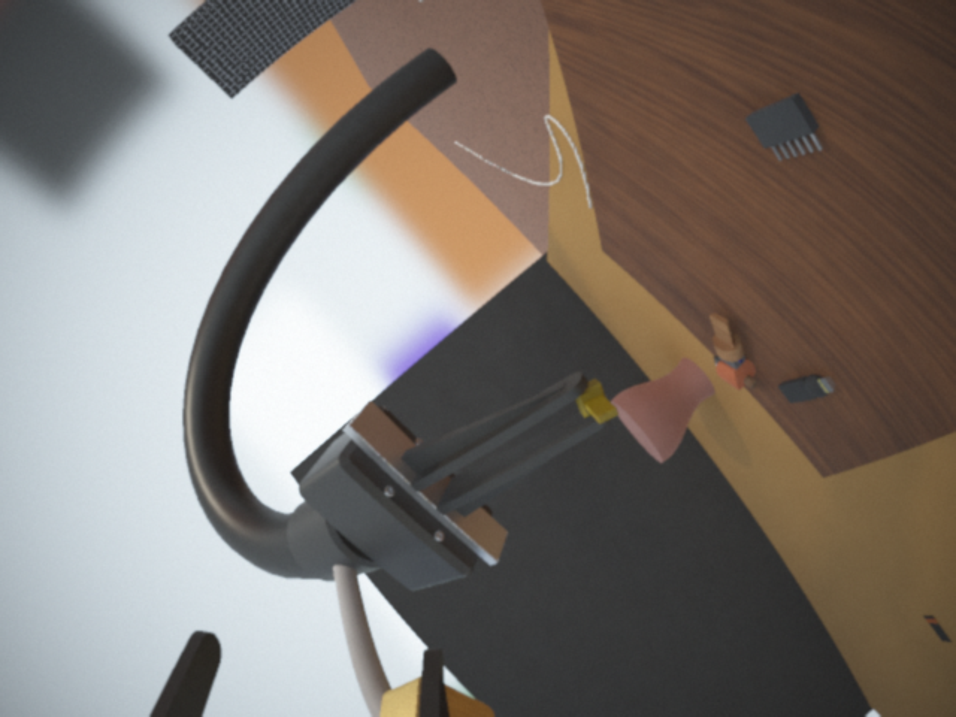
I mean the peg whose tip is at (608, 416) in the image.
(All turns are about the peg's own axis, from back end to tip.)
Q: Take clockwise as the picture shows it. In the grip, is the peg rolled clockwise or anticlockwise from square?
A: clockwise
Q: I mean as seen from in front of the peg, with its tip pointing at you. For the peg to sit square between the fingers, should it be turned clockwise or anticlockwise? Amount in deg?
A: 18° anticlockwise
